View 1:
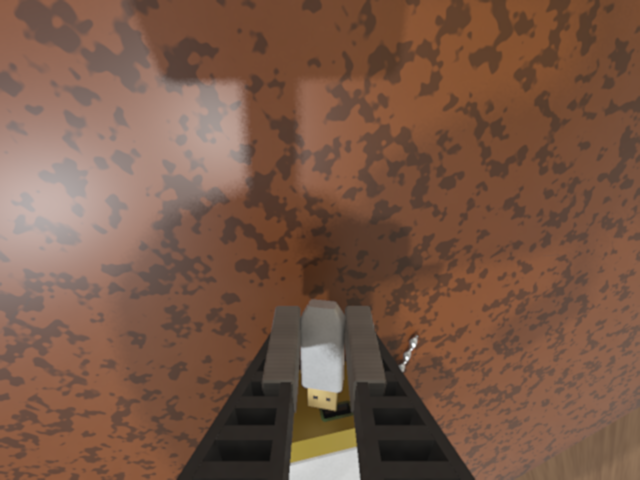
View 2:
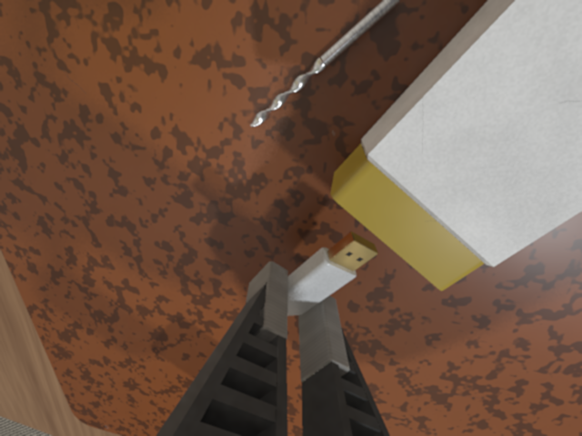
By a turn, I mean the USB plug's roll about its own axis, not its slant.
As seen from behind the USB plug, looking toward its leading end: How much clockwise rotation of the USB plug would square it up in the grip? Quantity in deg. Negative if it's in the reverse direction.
-11

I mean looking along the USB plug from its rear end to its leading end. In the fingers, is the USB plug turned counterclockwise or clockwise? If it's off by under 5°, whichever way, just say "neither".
Clockwise
